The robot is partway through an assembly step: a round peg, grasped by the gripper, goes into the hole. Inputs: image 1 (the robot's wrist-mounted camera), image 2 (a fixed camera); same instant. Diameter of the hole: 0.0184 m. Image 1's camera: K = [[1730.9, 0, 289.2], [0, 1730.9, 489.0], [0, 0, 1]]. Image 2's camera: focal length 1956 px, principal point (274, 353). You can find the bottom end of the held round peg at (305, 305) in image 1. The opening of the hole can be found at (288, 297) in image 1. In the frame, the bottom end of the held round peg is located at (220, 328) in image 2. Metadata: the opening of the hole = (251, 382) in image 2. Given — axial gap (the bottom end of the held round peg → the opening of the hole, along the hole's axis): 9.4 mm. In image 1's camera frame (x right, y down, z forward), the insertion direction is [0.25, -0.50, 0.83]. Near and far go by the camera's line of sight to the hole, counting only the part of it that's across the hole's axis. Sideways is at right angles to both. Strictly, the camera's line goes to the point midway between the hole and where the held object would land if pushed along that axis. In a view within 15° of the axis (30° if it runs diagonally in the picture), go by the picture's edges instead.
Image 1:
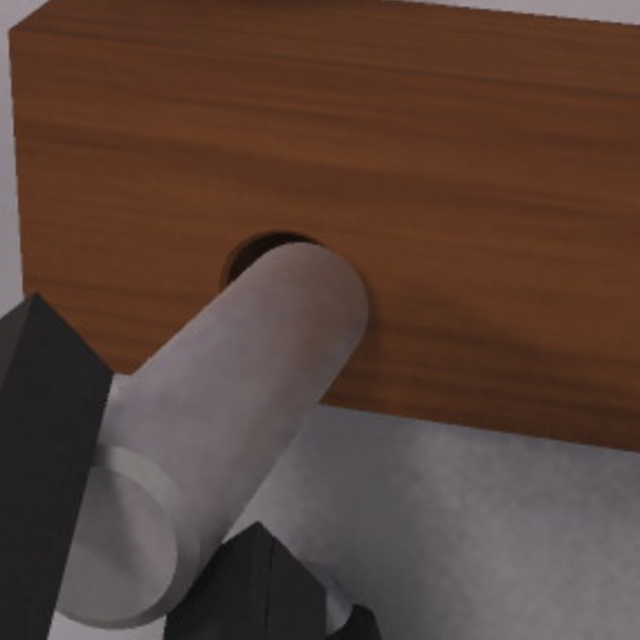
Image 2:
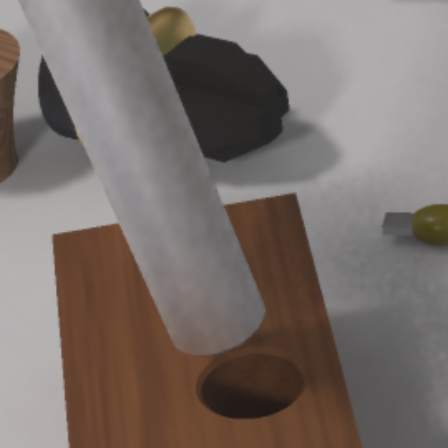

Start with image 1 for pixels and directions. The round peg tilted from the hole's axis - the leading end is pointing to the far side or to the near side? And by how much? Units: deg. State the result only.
Far side, 11°

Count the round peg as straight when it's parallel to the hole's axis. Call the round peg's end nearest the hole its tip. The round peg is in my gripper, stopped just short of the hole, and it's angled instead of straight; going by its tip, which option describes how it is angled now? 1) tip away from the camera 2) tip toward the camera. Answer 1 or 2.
1

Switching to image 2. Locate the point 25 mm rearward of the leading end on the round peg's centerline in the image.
(173, 218)

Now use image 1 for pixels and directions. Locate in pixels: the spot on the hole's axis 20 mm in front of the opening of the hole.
(249, 360)

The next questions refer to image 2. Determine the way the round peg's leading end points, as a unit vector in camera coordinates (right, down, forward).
[0.31, 0.74, 0.59]

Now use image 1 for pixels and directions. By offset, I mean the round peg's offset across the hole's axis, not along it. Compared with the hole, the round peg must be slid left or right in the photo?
Left

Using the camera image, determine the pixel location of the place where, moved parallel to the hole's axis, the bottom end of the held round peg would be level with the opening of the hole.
(322, 276)

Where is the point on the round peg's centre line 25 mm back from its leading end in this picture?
(263, 354)

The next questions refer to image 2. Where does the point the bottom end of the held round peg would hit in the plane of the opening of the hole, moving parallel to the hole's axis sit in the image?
(227, 369)

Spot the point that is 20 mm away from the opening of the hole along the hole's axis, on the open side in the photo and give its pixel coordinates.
(237, 293)

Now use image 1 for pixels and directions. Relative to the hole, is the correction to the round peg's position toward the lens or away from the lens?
Away from the lens

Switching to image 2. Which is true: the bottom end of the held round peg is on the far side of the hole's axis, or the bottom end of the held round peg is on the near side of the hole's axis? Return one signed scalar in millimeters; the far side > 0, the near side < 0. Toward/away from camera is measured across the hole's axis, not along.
5
